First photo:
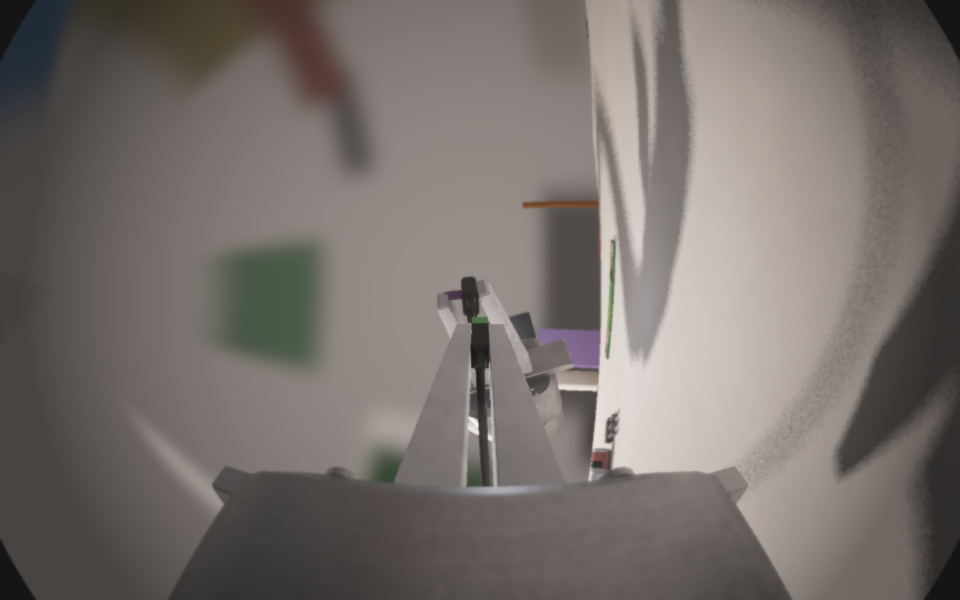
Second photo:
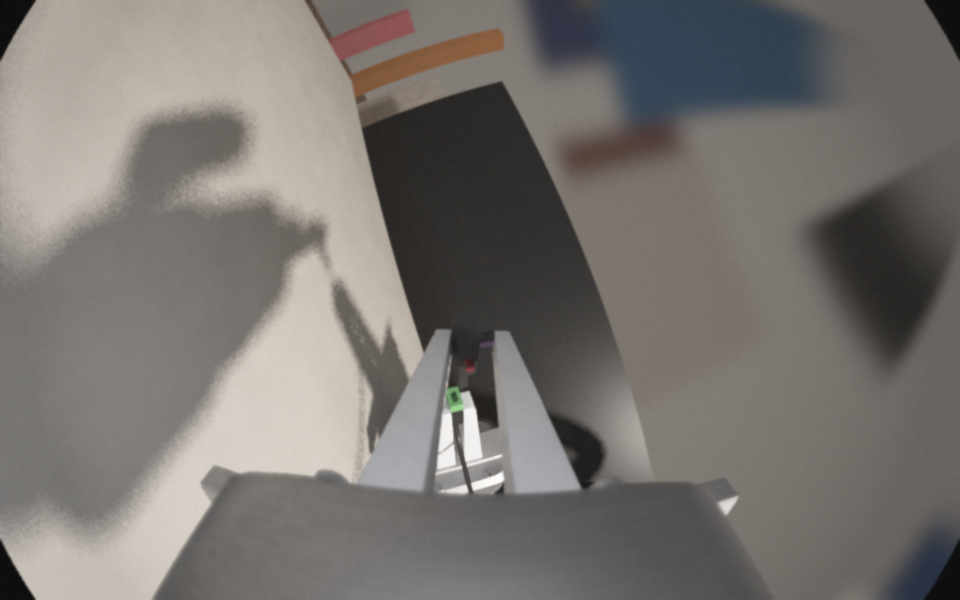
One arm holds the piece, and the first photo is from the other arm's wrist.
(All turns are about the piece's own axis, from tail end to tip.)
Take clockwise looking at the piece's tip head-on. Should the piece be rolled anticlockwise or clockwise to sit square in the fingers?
anticlockwise

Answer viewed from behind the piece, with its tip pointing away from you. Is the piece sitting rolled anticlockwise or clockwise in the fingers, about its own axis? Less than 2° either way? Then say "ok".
anticlockwise

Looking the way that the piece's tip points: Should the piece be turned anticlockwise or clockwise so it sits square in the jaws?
clockwise
